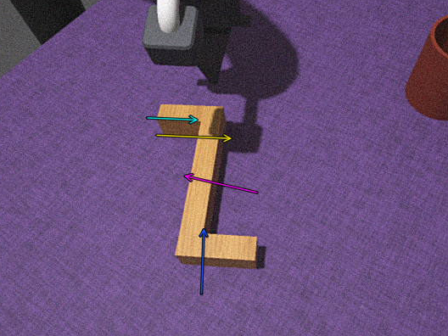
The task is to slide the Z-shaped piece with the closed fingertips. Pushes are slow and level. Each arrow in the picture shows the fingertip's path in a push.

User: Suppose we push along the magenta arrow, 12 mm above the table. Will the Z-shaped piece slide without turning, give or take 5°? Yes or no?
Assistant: Yes
